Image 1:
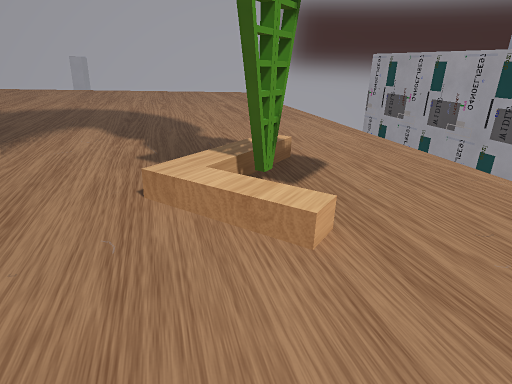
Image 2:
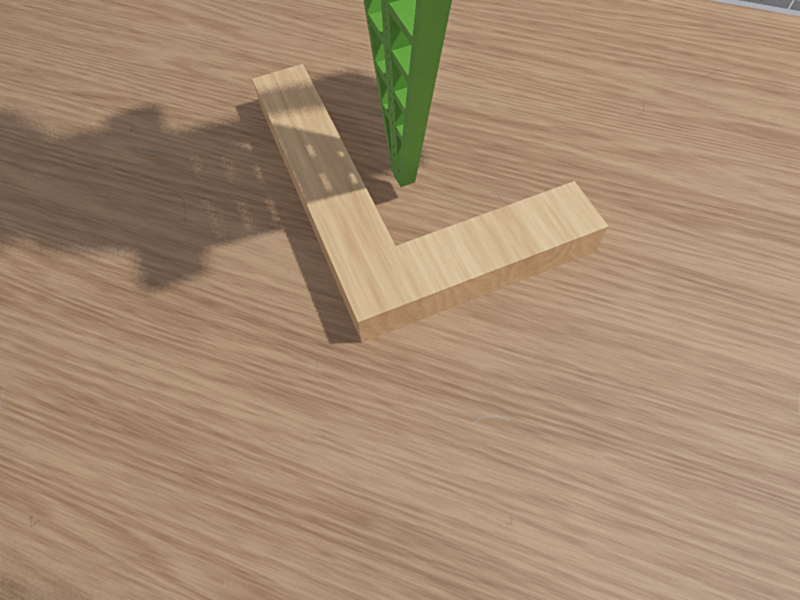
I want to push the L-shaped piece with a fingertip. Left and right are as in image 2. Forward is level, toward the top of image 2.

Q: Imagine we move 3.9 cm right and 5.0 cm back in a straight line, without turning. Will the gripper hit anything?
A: Yes
